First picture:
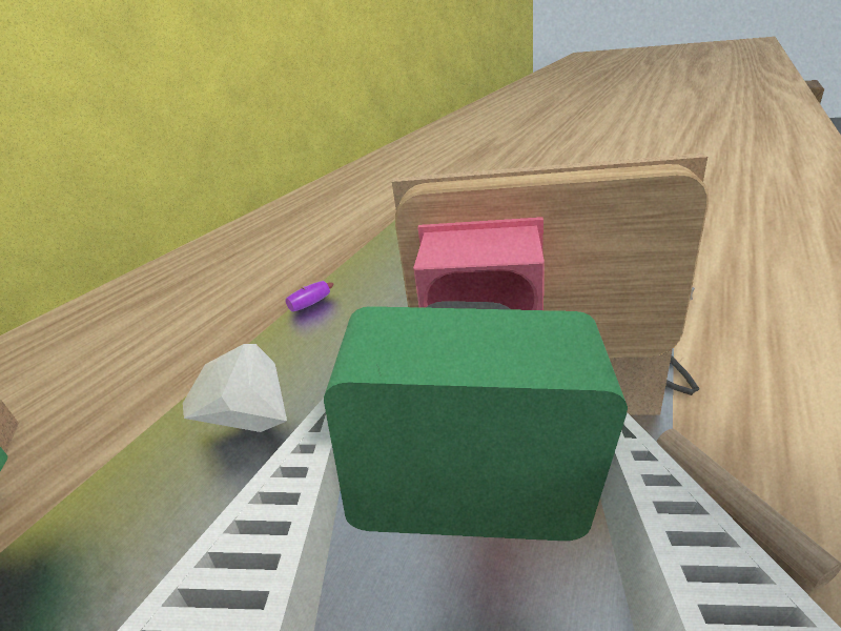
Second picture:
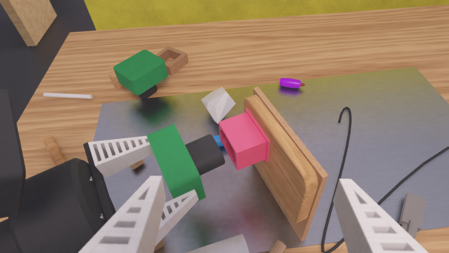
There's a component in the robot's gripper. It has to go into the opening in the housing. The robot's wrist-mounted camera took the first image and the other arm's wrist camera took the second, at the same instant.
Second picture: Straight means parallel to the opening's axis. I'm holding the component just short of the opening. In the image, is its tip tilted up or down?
Up

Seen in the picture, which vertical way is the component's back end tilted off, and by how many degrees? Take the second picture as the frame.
Down, 4°

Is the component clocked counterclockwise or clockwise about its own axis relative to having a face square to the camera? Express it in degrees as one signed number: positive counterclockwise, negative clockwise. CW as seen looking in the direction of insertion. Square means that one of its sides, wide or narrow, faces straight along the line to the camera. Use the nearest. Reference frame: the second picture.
30

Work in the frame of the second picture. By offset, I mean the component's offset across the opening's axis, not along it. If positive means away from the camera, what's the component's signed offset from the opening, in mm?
+4.7 mm

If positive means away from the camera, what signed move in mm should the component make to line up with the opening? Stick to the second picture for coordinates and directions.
-4.7 mm

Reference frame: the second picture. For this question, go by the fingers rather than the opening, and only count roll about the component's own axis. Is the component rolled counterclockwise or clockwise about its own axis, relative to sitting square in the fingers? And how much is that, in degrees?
0°

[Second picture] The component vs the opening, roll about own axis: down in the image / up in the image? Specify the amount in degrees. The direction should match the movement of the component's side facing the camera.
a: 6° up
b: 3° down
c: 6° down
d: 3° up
c

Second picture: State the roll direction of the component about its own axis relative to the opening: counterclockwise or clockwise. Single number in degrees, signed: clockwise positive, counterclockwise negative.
6
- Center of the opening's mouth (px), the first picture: (479, 302)
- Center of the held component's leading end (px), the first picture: (467, 326)
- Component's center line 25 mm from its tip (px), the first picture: (468, 385)
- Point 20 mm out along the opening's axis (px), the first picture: (478, 340)
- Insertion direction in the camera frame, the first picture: [0.11, -0.53, 0.84]
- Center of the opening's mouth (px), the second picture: (227, 146)
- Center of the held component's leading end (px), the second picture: (217, 148)
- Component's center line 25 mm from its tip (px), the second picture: (191, 160)
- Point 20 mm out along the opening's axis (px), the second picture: (205, 154)
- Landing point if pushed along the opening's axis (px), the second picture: (226, 145)
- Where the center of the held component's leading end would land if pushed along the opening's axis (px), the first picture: (468, 311)
